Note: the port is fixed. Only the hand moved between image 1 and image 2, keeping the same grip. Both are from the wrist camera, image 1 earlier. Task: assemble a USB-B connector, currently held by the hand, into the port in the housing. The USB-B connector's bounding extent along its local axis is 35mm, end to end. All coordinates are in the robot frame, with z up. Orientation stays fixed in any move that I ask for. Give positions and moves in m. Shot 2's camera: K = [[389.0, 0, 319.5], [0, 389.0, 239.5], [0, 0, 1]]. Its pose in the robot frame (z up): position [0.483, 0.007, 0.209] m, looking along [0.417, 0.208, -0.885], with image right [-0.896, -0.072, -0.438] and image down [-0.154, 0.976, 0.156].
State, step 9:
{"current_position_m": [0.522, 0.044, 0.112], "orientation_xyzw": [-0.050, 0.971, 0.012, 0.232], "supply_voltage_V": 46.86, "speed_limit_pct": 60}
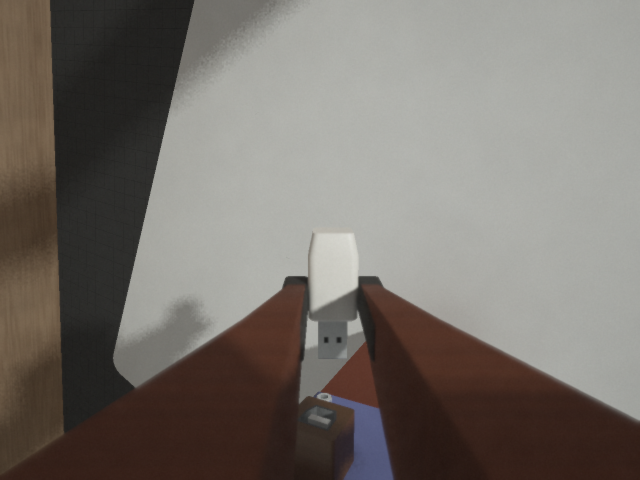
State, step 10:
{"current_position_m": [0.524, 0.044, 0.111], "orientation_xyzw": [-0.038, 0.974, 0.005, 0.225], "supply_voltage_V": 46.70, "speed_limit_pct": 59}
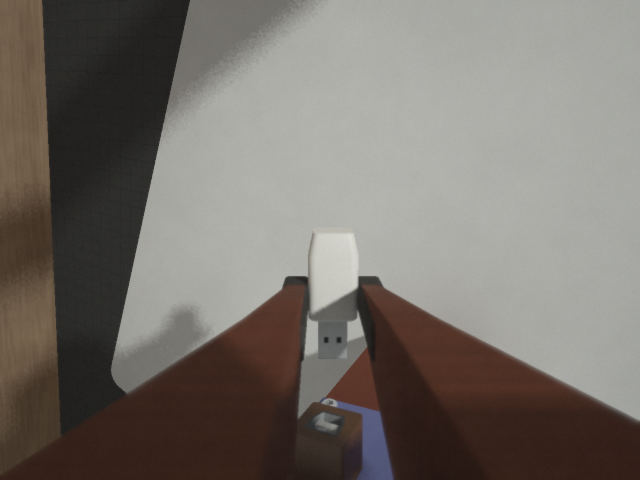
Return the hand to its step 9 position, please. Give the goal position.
[0.522, 0.044, 0.112]
